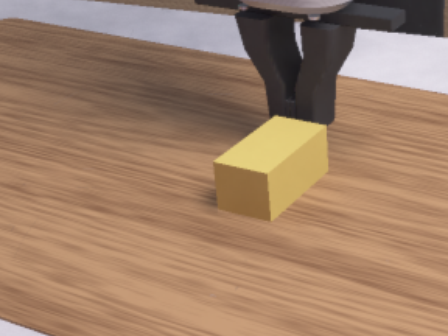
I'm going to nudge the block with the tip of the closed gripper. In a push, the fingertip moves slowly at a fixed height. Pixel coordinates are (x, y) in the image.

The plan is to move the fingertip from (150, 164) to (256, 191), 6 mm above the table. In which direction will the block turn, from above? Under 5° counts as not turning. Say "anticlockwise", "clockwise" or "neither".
anticlockwise
